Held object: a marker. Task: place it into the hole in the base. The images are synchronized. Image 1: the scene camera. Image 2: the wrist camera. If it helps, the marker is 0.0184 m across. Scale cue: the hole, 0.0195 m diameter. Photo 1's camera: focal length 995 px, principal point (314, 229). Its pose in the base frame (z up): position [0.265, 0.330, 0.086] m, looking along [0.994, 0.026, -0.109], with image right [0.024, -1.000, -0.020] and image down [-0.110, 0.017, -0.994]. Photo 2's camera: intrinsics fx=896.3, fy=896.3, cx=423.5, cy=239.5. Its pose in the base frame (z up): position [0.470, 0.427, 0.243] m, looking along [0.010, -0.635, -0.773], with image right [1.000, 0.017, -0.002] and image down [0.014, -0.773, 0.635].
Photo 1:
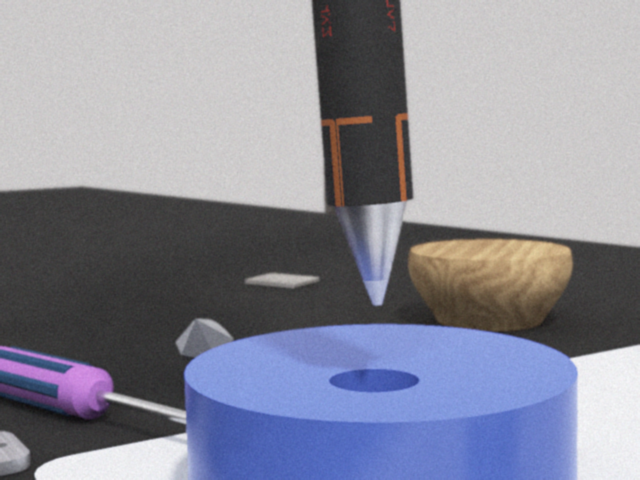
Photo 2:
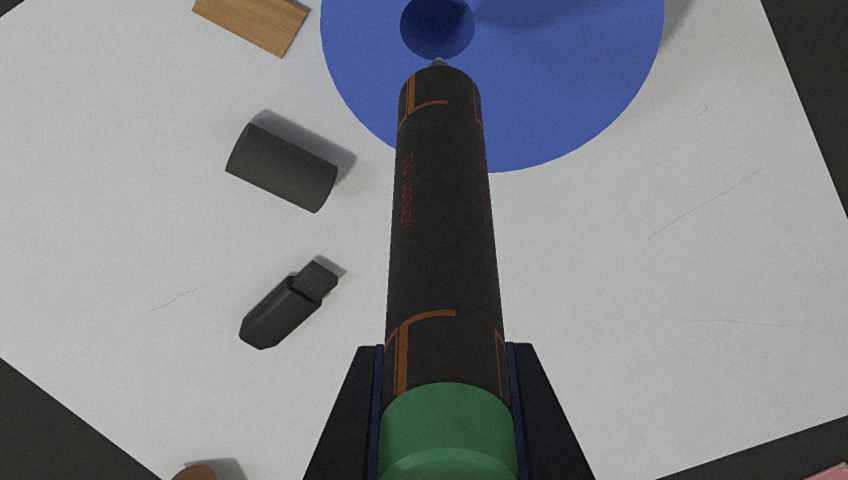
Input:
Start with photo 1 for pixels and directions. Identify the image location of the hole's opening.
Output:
(374, 380)
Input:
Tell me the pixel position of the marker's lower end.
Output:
(377, 304)
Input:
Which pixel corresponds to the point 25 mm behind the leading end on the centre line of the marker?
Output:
(369, 187)
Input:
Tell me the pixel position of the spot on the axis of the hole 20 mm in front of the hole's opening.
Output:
(372, 288)
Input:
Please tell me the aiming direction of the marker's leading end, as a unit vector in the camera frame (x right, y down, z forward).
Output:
[0.08, 0.99, 0.11]
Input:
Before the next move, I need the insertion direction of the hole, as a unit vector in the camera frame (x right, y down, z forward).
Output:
[0.02, 0.99, 0.11]
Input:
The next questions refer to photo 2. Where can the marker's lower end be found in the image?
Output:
(438, 60)
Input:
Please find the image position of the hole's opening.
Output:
(437, 26)
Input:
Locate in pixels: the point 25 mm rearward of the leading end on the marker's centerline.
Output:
(439, 109)
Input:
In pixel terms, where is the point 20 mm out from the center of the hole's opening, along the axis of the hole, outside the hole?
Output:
(438, 64)
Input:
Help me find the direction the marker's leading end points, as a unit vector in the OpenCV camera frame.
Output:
[0.00, -0.59, 0.81]
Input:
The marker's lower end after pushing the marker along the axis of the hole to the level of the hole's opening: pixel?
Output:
(438, 30)
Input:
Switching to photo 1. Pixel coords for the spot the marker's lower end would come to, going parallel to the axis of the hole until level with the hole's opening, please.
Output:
(378, 379)
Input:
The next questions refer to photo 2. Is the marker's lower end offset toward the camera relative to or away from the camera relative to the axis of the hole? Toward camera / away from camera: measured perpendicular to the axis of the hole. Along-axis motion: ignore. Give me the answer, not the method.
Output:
away
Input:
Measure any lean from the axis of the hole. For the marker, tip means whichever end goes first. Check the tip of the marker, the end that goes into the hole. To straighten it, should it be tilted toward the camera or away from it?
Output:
Toward the camera
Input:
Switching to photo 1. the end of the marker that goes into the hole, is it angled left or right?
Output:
right
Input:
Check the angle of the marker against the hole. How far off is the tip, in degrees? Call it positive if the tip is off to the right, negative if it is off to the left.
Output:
+3°
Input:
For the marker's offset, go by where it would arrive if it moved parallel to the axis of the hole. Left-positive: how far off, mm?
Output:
-1 mm
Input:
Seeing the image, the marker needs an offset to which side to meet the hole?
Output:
The left
